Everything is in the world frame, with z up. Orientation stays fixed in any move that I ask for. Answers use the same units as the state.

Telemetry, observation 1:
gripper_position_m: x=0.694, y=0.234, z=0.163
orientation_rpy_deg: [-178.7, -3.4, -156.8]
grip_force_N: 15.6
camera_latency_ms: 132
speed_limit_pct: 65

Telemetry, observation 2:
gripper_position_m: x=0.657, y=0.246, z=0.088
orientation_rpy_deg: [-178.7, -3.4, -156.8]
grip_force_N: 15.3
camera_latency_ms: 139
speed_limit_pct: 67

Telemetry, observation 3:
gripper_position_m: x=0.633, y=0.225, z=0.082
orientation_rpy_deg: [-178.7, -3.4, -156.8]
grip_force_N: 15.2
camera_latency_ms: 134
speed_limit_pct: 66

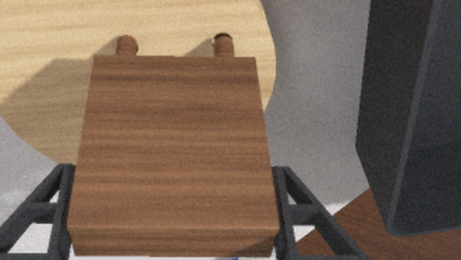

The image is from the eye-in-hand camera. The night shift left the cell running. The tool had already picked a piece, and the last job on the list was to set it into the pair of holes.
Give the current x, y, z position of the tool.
x=0.633, y=0.225, z=0.082

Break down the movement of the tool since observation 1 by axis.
x=-0.061, y=-0.009, z=-0.081

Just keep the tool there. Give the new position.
x=0.633, y=0.225, z=0.082
